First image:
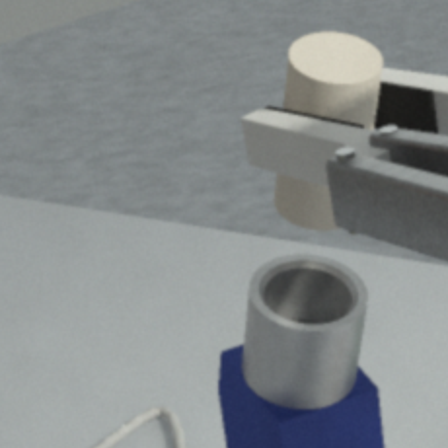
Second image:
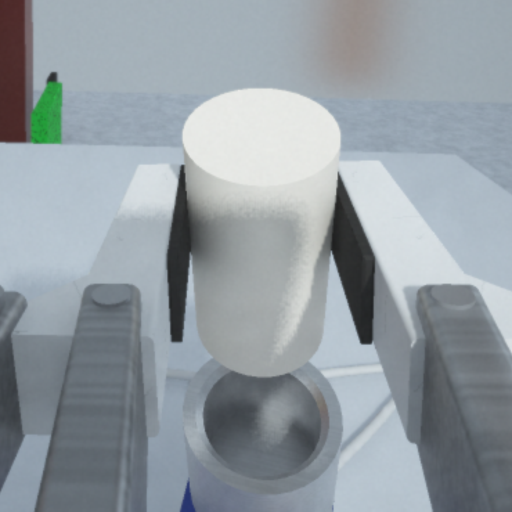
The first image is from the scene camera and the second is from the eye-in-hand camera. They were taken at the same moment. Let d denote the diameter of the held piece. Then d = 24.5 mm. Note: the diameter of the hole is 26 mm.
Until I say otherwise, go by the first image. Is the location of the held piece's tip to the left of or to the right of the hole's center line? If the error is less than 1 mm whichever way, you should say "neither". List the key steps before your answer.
Tip at (317, 203), hole at (308, 291)
Gap along the axis ≈ 32.0 mm
Pushed straight in, it lands at (307, 292)
Its miss has a component of 1.6 px left
Scale that way ≈ 3.43 px/mm
Offset = 1.6 / 3.43 = 0.5 mm
Final answer: neither
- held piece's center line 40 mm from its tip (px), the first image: (333, 79)
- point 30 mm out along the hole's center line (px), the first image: (318, 208)
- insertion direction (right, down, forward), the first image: [-0.09, 0.71, 0.70]
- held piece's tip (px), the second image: (259, 320)
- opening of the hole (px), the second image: (261, 412)
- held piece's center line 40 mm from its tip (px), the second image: (260, 165)
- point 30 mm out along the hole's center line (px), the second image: (262, 327)
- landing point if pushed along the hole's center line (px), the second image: (258, 412)
